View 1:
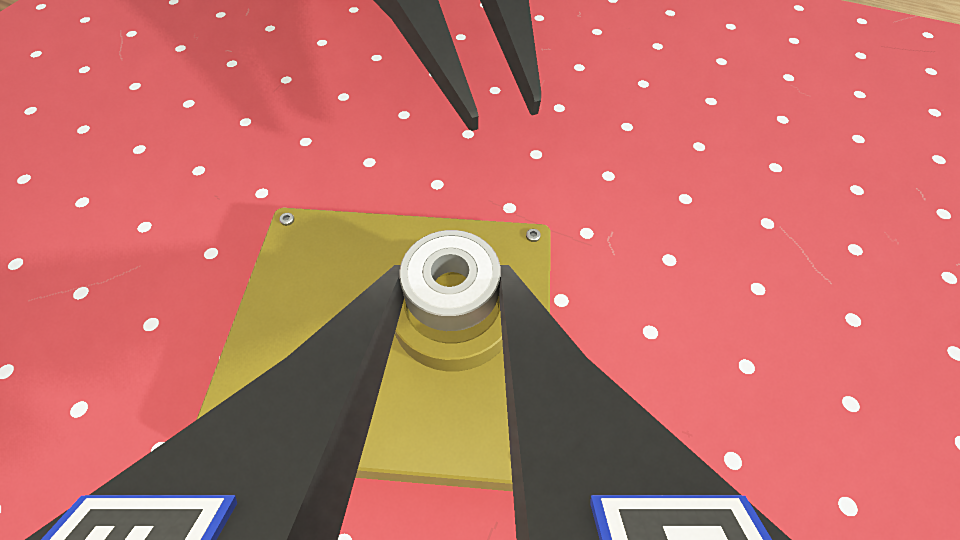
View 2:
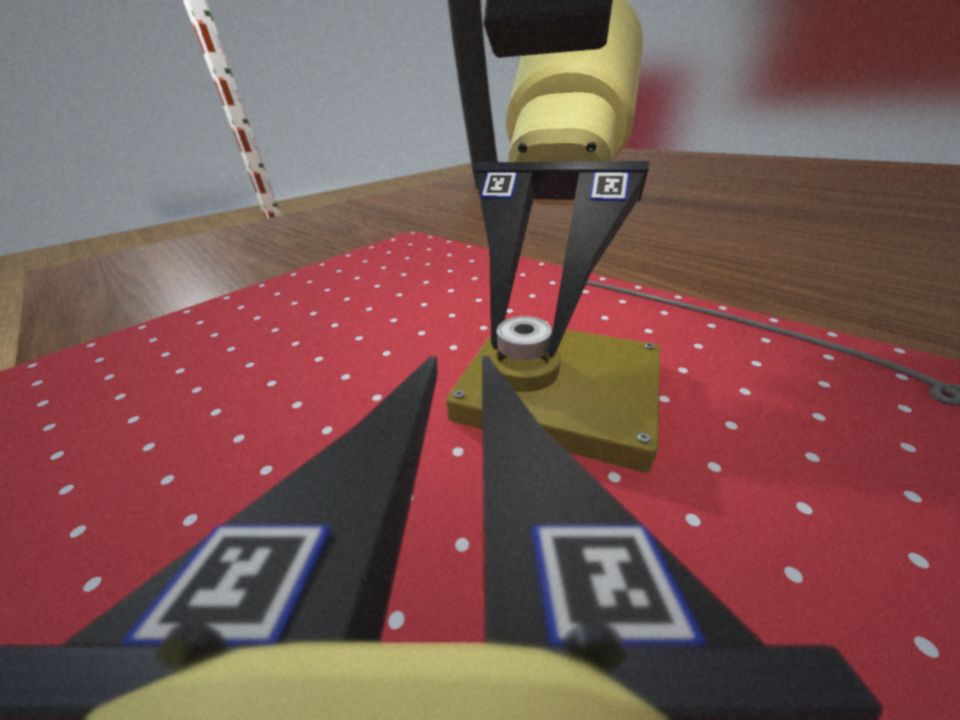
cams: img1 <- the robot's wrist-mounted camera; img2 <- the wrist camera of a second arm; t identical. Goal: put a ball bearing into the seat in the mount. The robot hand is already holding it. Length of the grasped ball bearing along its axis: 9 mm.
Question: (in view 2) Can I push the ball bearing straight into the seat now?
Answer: Yes. It's lined up and straight, so push it straight in.
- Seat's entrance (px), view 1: (452, 298)
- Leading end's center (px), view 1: (451, 287)
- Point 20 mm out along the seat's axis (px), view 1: (448, 257)
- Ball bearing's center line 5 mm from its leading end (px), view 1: (450, 277)
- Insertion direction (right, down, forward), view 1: [0.00, 0.53, 0.85]
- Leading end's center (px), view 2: (523, 344)
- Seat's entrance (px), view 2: (523, 354)
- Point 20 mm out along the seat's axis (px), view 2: (524, 318)
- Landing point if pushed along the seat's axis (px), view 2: (523, 354)
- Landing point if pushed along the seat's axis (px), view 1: (452, 298)
